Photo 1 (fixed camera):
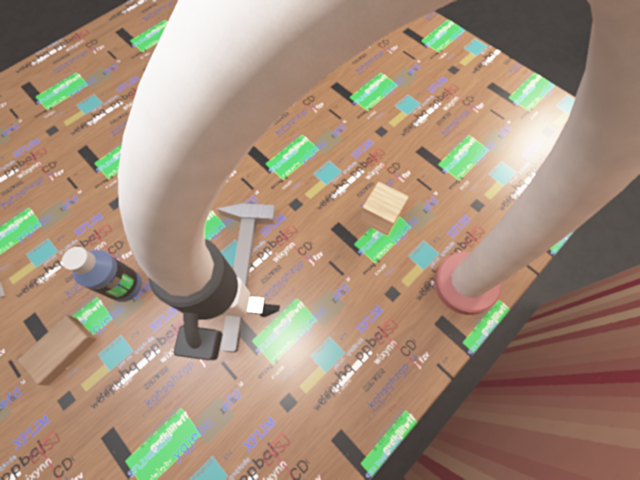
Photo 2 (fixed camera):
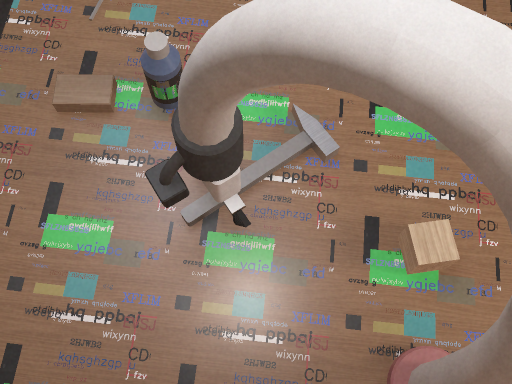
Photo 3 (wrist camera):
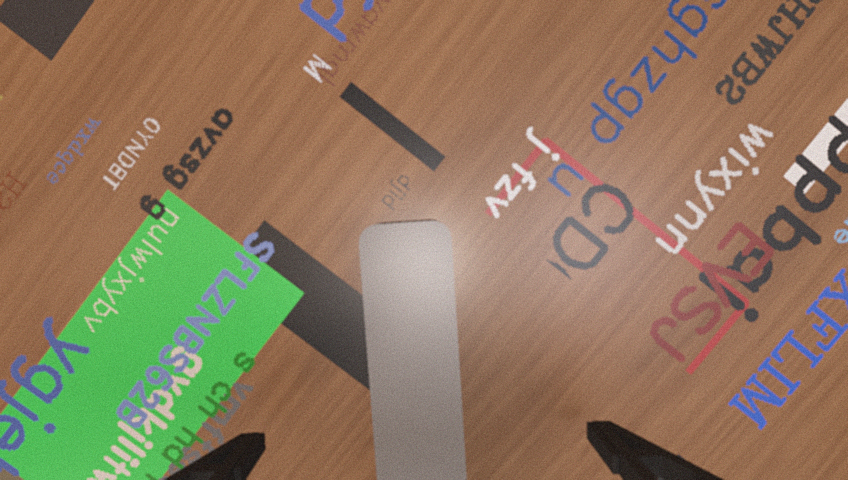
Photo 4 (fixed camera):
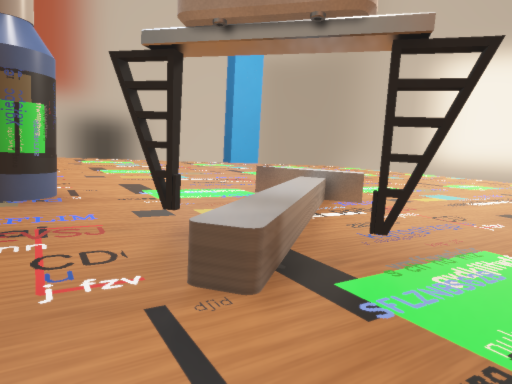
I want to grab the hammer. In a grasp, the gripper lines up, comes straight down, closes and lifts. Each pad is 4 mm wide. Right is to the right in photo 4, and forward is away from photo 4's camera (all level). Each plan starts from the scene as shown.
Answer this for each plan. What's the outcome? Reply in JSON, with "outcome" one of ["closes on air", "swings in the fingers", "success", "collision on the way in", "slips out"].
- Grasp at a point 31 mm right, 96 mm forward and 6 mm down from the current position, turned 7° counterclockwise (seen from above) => {"outcome": "success"}
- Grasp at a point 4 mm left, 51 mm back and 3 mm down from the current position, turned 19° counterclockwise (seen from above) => {"outcome": "slips out"}
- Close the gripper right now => {"outcome": "swings in the fingers"}
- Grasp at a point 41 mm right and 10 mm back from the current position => {"outcome": "collision on the way in"}
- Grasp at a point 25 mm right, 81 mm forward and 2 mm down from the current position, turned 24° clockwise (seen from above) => {"outcome": "swings in the fingers"}
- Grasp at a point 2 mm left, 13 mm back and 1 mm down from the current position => {"outcome": "swings in the fingers"}
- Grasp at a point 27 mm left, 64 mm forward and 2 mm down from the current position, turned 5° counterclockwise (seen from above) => {"outcome": "collision on the way in"}
